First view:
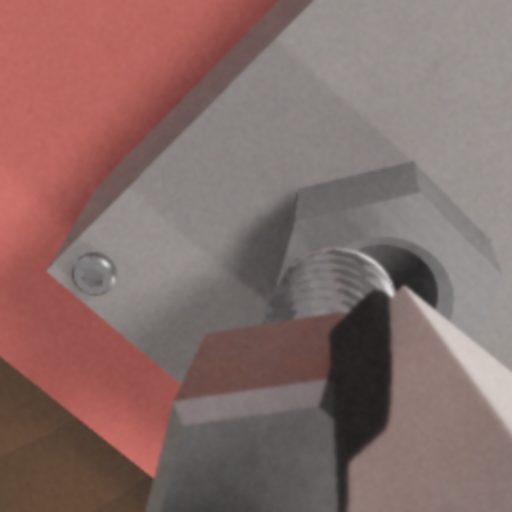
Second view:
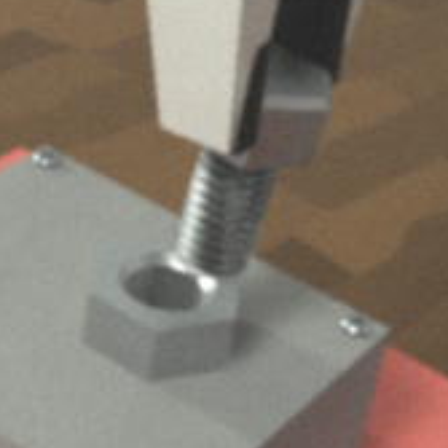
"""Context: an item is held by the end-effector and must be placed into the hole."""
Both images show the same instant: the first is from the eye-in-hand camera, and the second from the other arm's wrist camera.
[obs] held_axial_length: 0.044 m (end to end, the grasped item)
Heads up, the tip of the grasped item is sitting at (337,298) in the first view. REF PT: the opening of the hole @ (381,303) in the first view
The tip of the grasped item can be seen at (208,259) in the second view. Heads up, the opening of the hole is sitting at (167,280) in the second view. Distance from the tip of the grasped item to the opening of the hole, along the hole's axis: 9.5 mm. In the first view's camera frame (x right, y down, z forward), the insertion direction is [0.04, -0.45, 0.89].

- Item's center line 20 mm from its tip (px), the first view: (316,378)
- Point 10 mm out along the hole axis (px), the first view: (384,337)
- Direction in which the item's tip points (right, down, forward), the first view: [0.16, -0.45, 0.88]
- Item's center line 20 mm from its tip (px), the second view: (234,175)
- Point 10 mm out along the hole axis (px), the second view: (173,240)
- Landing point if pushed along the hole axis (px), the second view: (201,297)
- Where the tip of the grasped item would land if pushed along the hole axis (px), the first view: (337,268)
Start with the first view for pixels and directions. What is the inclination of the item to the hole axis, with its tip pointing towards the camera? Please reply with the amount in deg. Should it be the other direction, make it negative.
0.2
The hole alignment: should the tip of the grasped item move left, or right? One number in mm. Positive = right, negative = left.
5.9
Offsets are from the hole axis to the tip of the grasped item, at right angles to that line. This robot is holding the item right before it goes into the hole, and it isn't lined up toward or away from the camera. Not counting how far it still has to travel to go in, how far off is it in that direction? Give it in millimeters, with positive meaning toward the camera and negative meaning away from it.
+5.8 mm
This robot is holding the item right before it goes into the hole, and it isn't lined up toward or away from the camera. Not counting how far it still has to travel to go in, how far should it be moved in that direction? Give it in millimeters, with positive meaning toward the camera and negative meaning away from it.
-5.8 mm
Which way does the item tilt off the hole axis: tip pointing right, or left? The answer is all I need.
Right
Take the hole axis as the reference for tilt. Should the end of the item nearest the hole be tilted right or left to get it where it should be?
left
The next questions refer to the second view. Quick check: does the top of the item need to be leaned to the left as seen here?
Yes.
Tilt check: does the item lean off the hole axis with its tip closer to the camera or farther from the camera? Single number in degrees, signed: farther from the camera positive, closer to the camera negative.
-2.4
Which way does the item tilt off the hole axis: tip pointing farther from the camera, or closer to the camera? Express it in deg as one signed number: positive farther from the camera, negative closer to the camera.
-2.4
